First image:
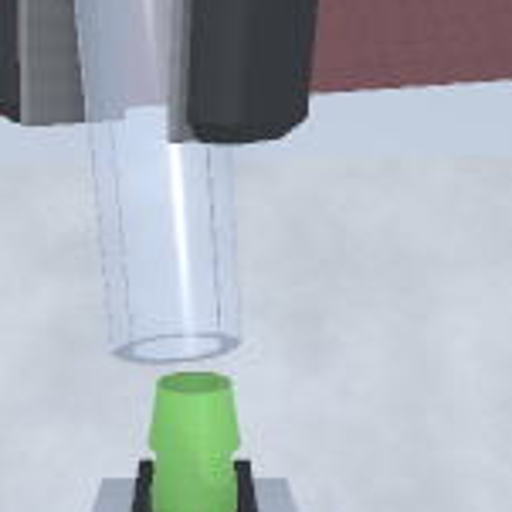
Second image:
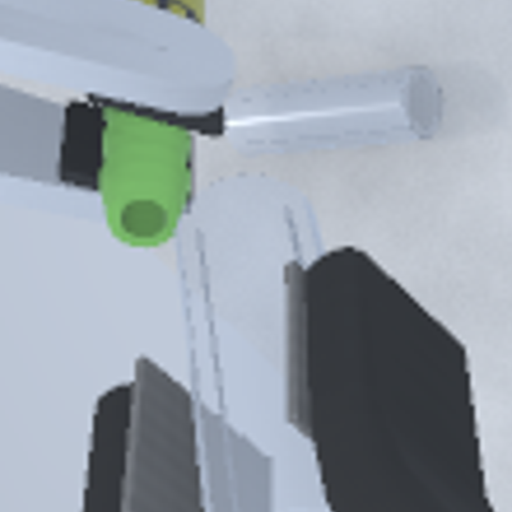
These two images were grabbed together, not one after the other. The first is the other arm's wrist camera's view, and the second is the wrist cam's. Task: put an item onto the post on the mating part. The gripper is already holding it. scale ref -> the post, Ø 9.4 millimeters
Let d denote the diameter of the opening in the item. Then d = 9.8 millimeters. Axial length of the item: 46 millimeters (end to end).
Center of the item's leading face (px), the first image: [176, 347]
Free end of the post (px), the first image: [194, 382]
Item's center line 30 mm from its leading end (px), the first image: [152, 48]
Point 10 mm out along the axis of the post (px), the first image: [194, 280]
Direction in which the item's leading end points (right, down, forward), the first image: [0.08, 0.95, 0.30]
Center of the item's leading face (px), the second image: [246, 233]
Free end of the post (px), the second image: [143, 218]
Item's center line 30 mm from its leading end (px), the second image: [283, 437]
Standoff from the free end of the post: 1 mm
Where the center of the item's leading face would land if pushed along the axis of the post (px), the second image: [246, 229]
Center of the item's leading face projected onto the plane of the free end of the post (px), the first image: [176, 353]

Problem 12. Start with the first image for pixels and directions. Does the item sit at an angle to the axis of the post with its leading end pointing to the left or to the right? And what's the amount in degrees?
Right, 4.1 deg

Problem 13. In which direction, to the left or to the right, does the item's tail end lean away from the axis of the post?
Left

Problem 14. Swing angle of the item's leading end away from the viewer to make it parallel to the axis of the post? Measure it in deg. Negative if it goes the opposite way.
2.5

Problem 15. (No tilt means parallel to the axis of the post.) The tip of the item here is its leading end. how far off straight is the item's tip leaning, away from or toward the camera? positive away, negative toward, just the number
-2.5°

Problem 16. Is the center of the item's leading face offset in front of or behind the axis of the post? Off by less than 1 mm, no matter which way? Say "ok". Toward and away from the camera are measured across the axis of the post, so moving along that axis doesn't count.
Behind

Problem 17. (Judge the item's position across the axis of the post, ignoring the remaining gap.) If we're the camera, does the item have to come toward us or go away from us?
toward us

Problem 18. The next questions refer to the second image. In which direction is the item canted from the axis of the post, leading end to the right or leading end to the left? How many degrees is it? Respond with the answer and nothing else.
Left, 3.7 deg

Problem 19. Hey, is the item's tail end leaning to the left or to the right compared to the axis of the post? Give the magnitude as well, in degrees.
Right, 3.7 deg
